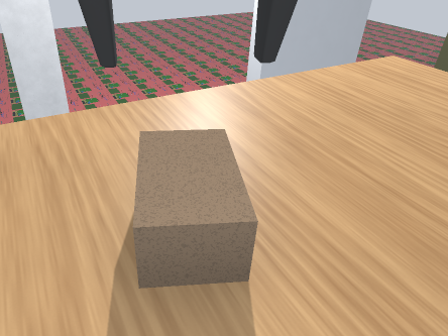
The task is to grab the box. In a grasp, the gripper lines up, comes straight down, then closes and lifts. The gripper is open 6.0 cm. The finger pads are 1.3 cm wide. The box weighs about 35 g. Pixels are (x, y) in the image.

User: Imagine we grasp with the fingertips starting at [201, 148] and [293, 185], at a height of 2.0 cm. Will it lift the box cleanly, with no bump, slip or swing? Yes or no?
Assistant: No
